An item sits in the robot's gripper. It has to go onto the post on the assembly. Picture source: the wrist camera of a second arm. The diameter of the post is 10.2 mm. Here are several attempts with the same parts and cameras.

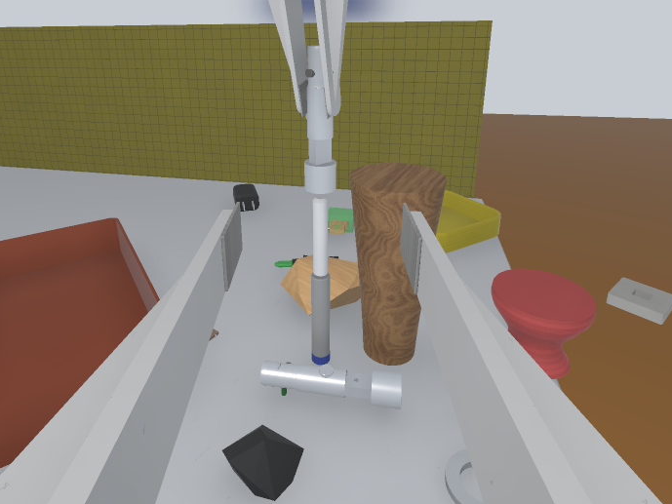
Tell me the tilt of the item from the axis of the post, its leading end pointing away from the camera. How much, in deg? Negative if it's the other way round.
0

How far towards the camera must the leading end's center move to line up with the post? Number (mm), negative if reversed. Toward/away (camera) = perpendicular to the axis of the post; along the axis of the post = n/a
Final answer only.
0.0

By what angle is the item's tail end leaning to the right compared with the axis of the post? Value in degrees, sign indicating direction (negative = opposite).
0
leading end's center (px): (320, 188)
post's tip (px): (320, 197)

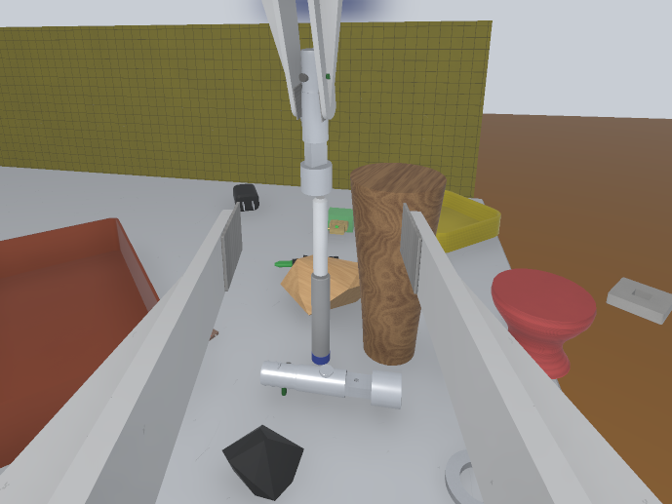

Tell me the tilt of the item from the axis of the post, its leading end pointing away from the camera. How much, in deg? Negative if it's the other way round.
4

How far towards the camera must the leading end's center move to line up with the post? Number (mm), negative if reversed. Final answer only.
2.5

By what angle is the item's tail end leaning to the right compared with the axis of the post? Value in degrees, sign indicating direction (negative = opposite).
-1
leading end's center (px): (316, 189)
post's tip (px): (320, 197)

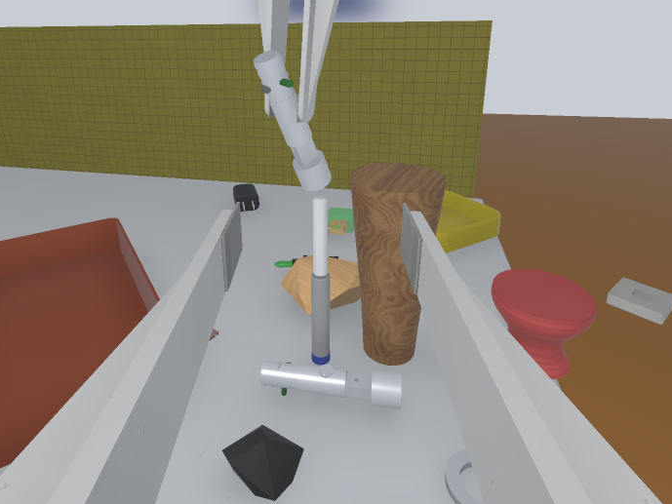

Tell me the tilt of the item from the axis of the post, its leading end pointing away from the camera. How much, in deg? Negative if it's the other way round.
20

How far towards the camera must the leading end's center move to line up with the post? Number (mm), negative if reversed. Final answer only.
1.1

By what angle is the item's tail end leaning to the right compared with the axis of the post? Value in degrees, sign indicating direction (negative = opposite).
-17
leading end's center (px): (316, 180)
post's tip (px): (320, 197)

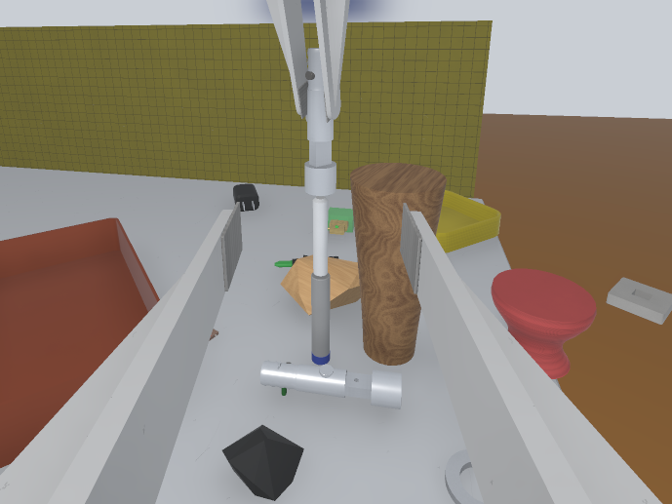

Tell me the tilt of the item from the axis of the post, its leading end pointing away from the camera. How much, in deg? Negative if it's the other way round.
0

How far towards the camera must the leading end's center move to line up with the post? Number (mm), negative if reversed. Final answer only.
0.2

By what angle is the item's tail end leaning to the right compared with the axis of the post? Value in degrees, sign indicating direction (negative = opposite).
0
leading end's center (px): (320, 190)
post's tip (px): (320, 197)

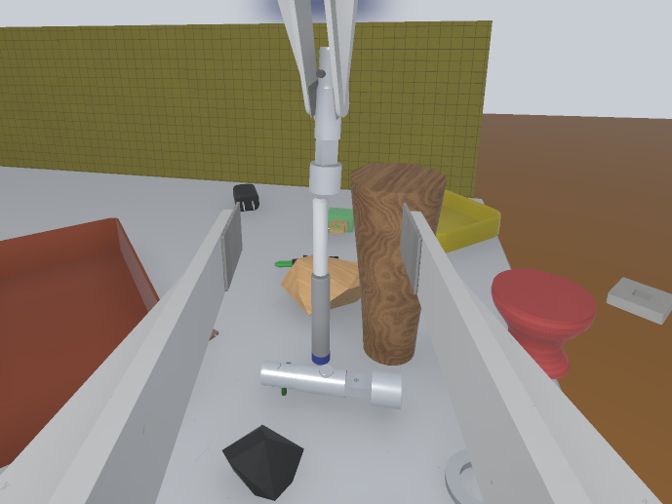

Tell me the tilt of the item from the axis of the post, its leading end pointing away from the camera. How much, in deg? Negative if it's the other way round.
-4

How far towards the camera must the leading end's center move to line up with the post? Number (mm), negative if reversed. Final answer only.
-1.2

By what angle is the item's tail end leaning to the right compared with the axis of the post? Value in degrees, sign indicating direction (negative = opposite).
3
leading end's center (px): (324, 190)
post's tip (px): (320, 197)

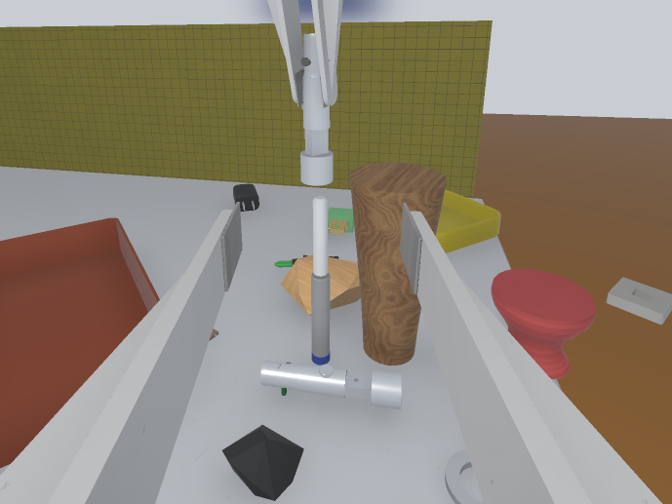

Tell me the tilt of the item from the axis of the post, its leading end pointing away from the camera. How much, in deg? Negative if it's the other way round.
0

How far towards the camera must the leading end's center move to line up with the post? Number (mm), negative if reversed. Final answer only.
-3.7

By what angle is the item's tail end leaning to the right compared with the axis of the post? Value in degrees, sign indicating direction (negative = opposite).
0
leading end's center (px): (316, 180)
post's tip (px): (320, 197)

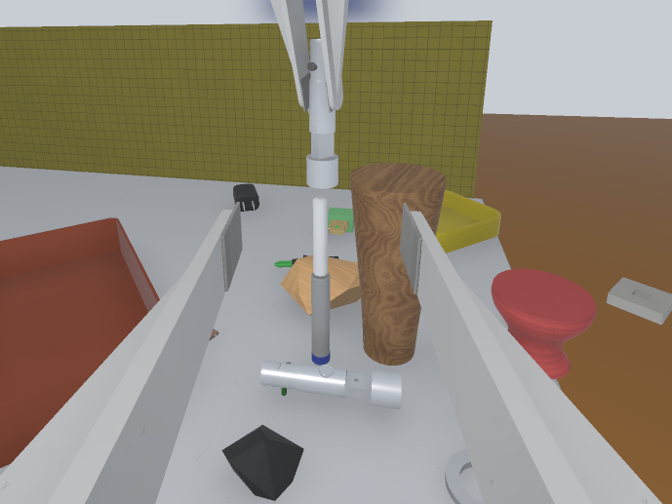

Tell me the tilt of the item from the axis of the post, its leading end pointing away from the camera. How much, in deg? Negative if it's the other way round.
0

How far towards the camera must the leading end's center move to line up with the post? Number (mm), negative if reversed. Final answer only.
-1.0

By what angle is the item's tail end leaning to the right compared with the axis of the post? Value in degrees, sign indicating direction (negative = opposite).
0
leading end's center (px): (322, 183)
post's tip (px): (320, 197)
